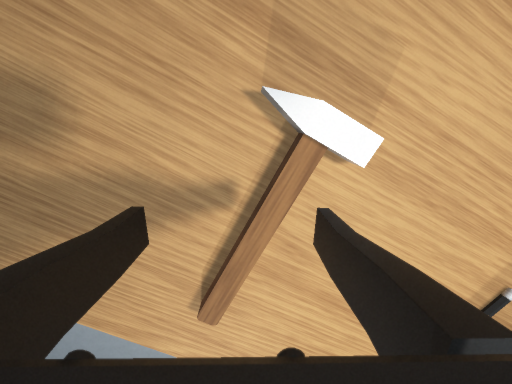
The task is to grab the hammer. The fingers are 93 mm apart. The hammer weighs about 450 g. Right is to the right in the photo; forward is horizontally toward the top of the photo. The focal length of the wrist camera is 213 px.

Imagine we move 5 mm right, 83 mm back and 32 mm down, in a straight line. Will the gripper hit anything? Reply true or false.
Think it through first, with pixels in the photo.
Path of the gripper's tip: (231, 226) to (245, 300)
Height above the table: 83 mm to 52 mm
Nothing is in the way.
Answer: false
